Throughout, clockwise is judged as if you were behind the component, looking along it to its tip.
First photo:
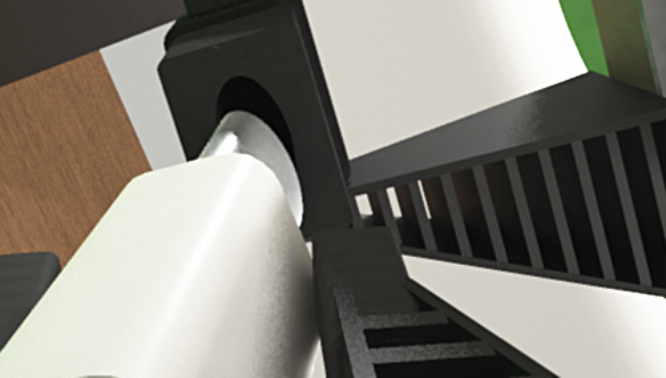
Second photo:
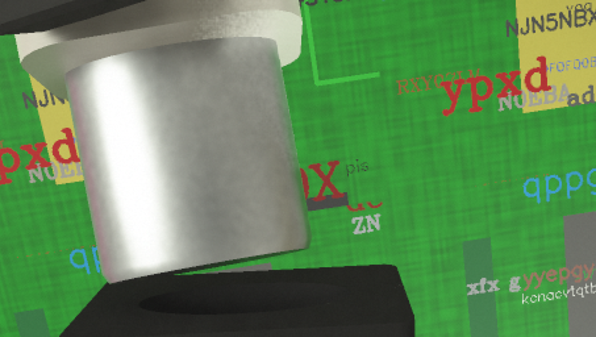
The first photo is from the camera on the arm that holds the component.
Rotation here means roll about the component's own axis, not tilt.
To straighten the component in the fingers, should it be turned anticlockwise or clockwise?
Clockwise
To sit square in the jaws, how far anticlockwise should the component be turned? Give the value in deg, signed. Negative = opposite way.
-18.3
